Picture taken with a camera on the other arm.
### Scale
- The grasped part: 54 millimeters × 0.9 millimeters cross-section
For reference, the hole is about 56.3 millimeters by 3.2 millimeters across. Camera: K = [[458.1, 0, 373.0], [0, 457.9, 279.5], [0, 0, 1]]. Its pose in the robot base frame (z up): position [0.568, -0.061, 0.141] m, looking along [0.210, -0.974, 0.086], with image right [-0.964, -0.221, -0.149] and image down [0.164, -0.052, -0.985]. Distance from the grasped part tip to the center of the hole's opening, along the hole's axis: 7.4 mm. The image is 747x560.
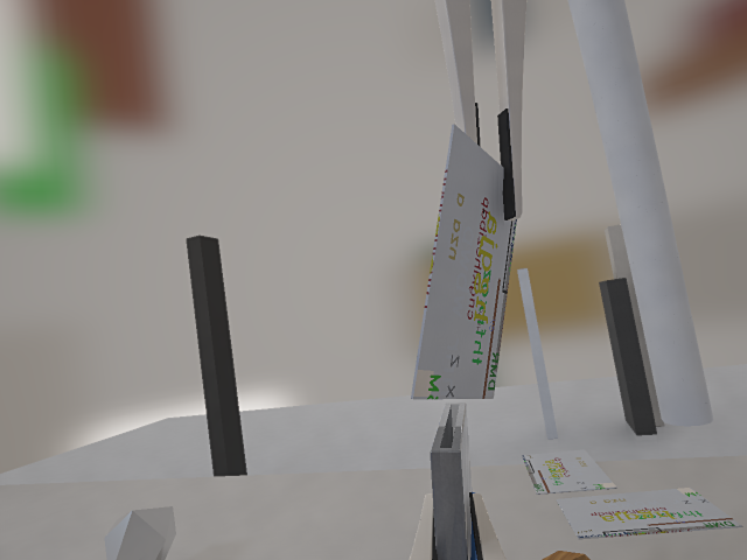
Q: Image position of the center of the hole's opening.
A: [451, 422]
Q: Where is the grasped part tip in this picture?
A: [457, 398]
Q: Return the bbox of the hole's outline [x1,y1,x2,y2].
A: [439, 403, 459, 447]
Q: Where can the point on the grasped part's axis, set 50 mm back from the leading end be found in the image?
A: [477, 254]
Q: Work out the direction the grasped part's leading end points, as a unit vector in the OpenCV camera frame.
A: [-0.16, 0.98, -0.11]
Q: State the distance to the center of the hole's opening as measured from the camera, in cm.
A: 16.3 cm
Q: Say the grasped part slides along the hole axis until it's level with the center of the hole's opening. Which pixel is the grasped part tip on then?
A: [458, 421]
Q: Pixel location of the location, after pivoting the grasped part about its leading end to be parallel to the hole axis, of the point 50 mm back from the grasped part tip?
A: [447, 252]
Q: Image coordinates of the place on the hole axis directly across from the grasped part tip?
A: [449, 399]
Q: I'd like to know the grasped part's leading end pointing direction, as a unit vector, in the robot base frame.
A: [0.29, 0.09, -0.95]
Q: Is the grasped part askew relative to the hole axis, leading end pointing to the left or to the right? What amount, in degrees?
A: left, 12 degrees
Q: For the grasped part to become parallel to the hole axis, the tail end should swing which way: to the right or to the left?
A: left
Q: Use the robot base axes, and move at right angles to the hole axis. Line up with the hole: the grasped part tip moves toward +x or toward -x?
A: +x
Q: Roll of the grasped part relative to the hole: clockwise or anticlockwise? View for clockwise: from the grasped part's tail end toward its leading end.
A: clockwise
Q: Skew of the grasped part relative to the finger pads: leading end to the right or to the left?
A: left
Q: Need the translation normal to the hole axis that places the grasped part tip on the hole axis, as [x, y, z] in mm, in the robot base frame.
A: [2.5, 0.9, 0.2]
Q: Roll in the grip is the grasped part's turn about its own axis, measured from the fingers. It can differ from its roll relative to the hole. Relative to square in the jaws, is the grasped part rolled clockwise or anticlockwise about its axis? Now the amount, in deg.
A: anticlockwise, 30 degrees
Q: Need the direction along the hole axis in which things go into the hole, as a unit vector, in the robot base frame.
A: [0.10, 0.00, -1.00]
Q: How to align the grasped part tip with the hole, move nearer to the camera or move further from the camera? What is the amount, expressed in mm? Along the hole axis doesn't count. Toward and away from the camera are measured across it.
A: nearer, 1 mm
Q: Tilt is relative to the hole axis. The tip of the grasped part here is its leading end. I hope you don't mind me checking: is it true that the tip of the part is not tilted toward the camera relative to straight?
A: No
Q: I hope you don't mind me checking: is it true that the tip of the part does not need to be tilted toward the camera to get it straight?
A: Yes
